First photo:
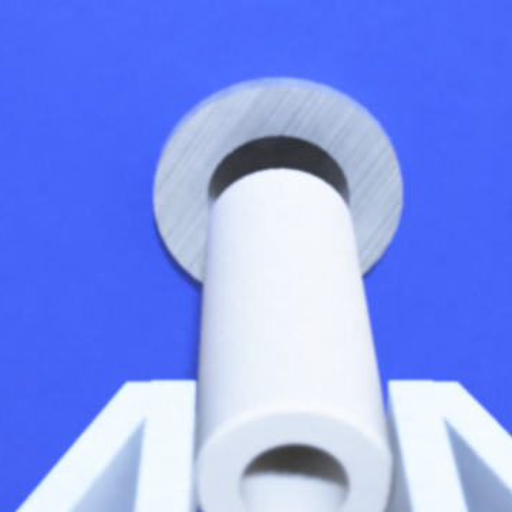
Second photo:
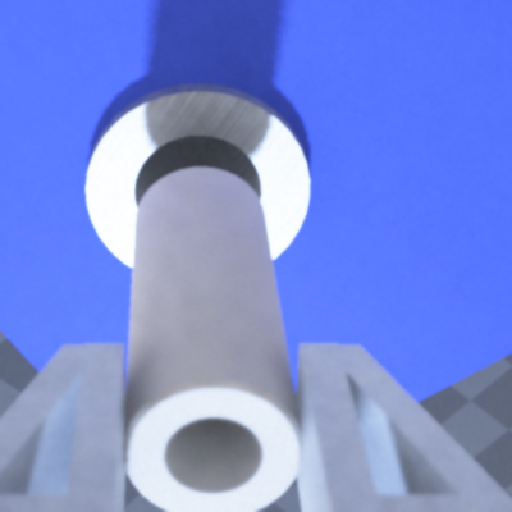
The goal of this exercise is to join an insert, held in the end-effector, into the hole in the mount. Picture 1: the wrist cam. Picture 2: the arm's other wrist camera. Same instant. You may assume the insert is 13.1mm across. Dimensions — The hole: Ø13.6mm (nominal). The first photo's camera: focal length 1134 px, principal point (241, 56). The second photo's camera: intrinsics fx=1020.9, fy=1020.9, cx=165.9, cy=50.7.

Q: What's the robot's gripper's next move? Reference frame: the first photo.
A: It's lined up and straight, so push it straight in.
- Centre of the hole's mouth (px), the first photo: (278, 199)
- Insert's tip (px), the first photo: (279, 234)
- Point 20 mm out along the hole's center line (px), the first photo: (285, 327)
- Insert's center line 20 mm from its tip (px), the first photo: (287, 378)
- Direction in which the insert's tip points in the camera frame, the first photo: [0.00, -0.38, 0.92]
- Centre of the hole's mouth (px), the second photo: (197, 192)
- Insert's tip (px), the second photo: (200, 224)
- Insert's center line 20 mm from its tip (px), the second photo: (207, 356)
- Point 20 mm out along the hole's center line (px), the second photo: (204, 309)
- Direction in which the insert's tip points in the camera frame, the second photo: [0.00, -0.38, 0.92]
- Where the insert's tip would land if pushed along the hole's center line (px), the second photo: (198, 192)
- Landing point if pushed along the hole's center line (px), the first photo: (277, 199)
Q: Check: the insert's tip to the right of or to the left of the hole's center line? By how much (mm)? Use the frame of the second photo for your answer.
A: Right, 0.1 mm
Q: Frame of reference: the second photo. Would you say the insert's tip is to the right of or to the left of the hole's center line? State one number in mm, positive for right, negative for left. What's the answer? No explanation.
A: 0.1
